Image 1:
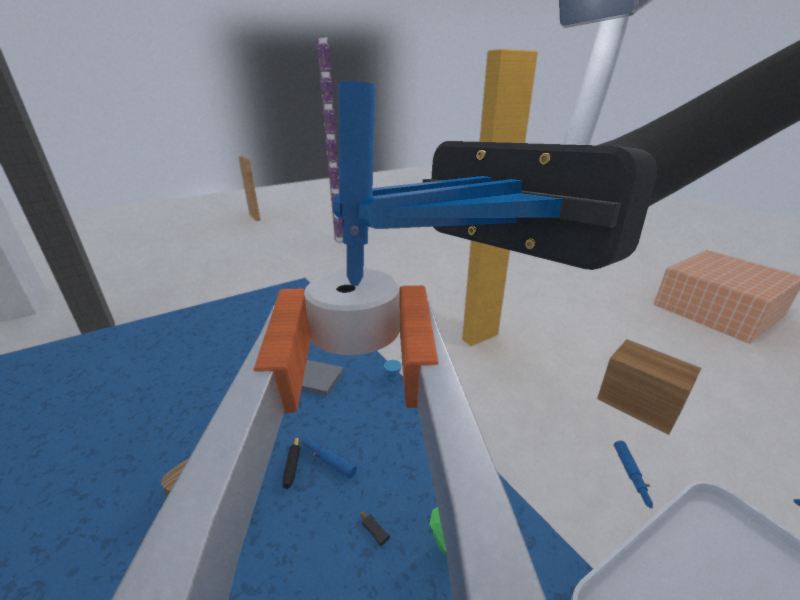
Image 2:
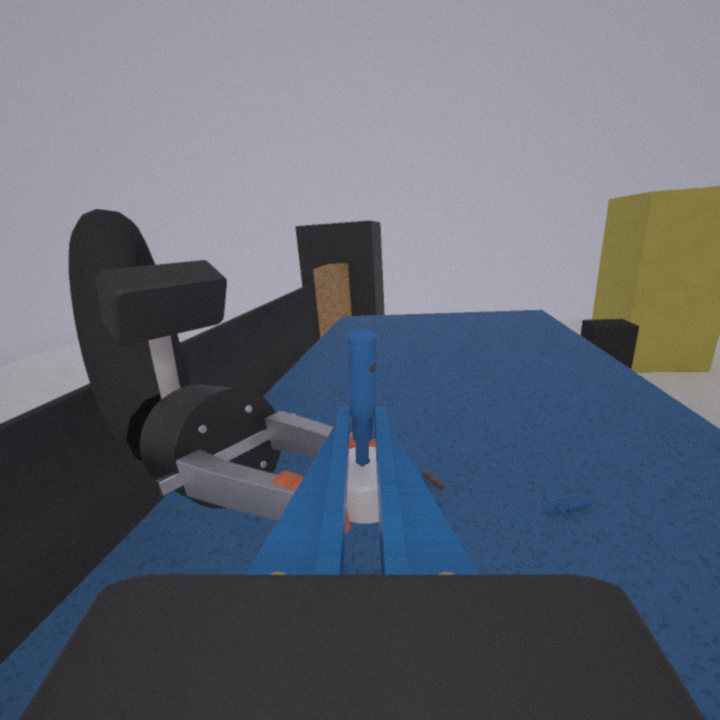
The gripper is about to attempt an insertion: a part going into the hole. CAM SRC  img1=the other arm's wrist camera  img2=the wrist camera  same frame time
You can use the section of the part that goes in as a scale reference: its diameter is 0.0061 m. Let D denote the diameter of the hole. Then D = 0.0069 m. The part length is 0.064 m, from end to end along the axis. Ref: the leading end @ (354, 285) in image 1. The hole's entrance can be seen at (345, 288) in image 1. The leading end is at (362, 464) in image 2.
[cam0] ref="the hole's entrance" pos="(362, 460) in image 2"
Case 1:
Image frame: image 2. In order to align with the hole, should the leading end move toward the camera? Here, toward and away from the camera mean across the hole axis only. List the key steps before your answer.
Image 2: leading end at (362, 464), hole at (362, 460)
Image 1: leading end at (354, 285), hole at (345, 288)
Let g be the gap along the axis, d the offset away from image 2's camera, and s the offset to the right in image 2
s ≈ -0.3 mm
In image 2 it looks -1.8 mm out along the axis: 0.83 g + 0.56 d = -1.8
In image 1 it looks 1.0 mm out along the axis: 0.91 g - 0.24 d + 0.35 s = 1.0
Solving: g = 0.3 mm, d = -3.6 mm
=> No
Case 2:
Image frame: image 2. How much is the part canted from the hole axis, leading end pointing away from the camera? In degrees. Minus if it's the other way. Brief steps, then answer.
If it were straight, the part would be seen about 55° from end-on
It's seen about 49° from end-on
Its back end leans 55 - 49 = 6° toward the camera, so its leading end points away from the camera
=> +6
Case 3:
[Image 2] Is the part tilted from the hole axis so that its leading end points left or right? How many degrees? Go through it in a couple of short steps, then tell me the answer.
Leading end at (362, 464)
50 mm back along its center line: (362, 367)
If it were straight, that would be at (358, 362)
The difference has a component of 3.7 px right
At about 2.46 px/mm, that's 3.7 / 2.46 = 1.5 mm
Its back end leans asin(1.5 / 50) = 2° that way, so its leading end points left
=> Left, 2°
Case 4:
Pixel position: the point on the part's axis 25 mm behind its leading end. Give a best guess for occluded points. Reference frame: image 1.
(355, 214)
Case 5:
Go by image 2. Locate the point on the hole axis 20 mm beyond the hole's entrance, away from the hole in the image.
(361, 423)
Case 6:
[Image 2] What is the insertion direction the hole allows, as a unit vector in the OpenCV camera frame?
[0.03, 0.93, 0.36]
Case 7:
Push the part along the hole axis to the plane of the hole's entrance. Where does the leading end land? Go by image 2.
(362, 465)
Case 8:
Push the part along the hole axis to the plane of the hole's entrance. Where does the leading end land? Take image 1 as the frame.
(354, 285)
